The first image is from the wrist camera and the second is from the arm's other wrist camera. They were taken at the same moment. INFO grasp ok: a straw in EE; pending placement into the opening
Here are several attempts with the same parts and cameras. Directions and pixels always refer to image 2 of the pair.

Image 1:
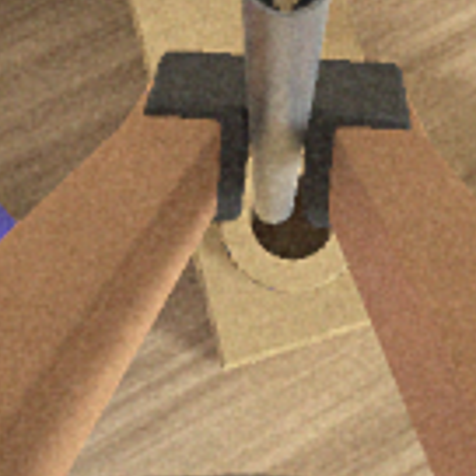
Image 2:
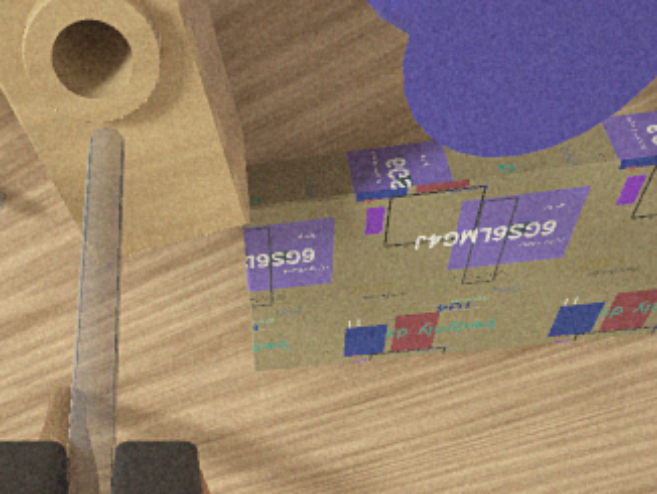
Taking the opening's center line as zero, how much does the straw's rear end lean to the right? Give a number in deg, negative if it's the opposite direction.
0

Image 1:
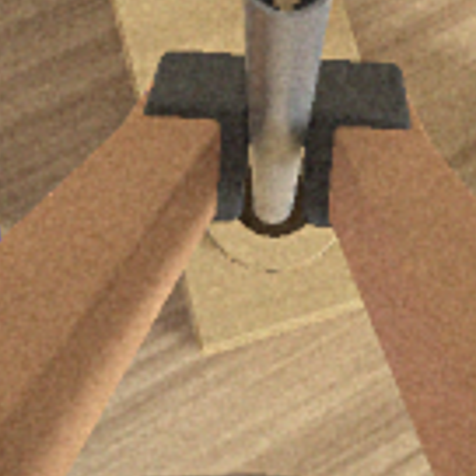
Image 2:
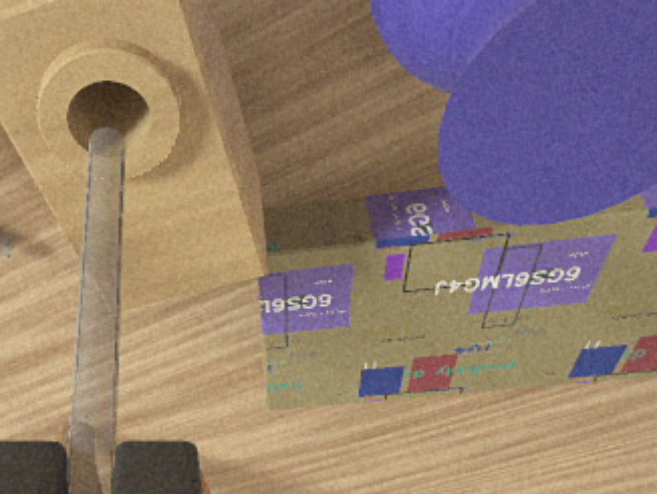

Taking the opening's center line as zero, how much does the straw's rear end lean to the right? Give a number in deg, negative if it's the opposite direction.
0

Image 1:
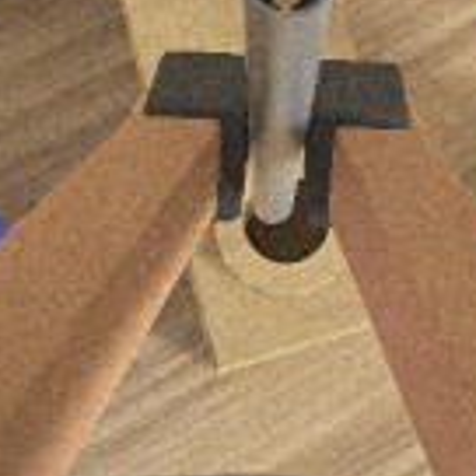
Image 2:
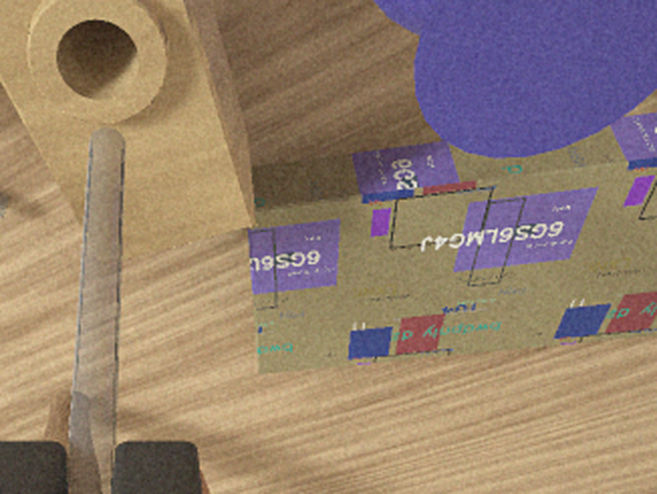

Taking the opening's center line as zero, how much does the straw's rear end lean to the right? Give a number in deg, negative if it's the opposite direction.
0

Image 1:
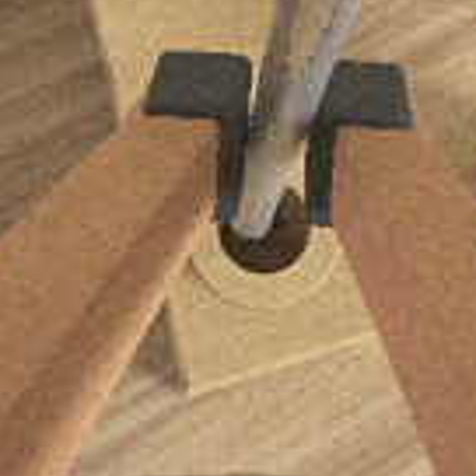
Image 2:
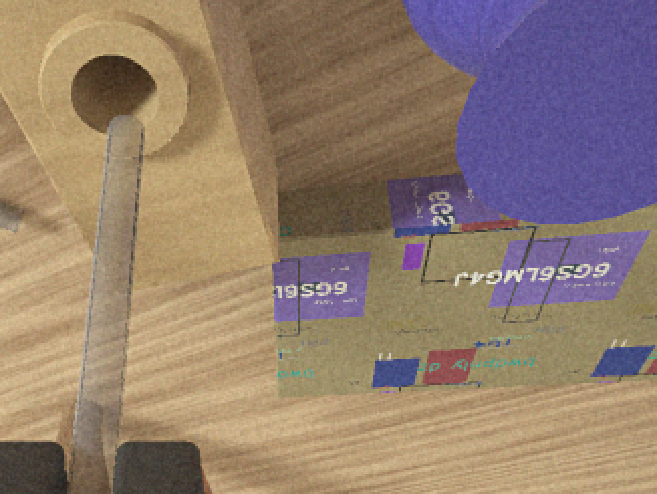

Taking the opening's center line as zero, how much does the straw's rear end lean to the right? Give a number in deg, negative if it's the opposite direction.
0
